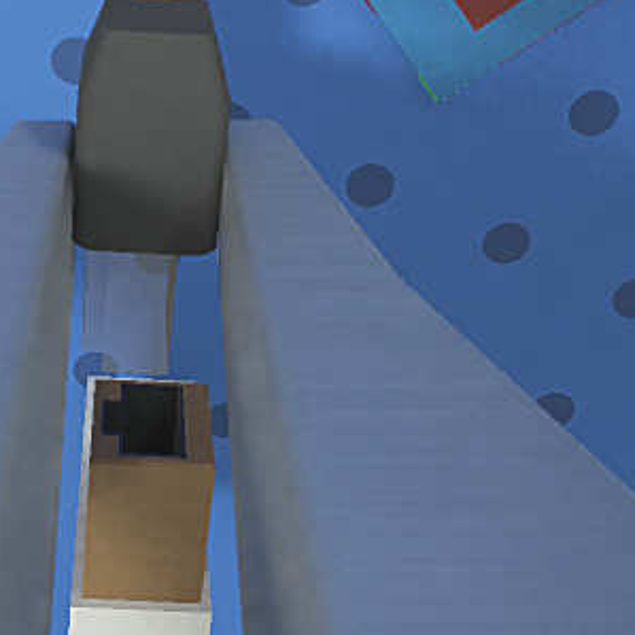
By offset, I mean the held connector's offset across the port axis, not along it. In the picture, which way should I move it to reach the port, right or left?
right

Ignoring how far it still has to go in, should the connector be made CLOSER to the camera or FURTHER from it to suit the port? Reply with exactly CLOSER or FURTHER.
FURTHER

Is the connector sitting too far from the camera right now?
No

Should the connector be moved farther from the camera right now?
Yes
